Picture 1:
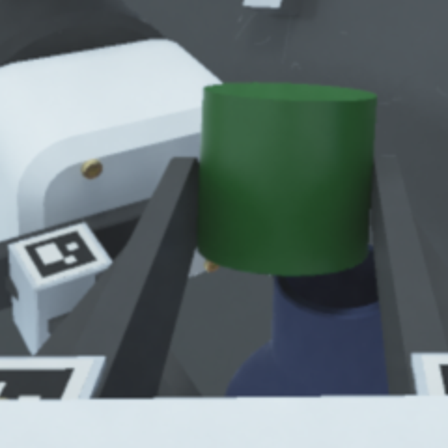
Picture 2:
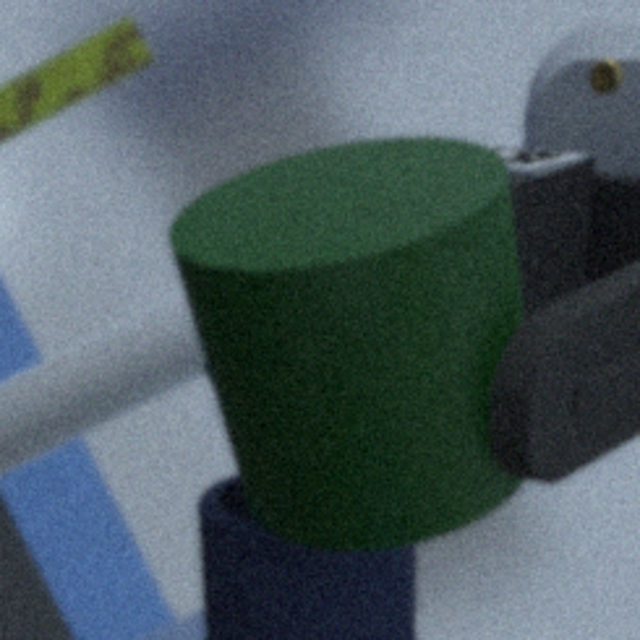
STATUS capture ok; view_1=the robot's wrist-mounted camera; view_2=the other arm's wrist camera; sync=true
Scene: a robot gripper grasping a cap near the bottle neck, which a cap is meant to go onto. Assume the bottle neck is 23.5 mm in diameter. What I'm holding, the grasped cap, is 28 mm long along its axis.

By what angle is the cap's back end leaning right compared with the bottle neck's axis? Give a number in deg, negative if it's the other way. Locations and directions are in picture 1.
0
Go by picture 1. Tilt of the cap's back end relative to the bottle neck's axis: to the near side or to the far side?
Far side
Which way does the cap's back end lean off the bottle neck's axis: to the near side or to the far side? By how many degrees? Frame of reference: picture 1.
18° to the far side
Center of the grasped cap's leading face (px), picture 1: (282, 249)
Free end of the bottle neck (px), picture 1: (340, 274)
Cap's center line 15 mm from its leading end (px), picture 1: (286, 164)
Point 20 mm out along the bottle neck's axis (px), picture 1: (347, 174)
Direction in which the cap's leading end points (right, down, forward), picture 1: [-0.05, 1.00, 0.07]
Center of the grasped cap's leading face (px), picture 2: (389, 465)
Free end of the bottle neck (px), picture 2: (307, 495)
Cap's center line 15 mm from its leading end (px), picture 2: (362, 329)
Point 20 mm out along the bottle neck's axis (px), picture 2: (303, 305)
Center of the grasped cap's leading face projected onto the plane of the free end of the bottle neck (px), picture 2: (389, 512)
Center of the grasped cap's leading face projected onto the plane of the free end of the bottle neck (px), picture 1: (281, 273)
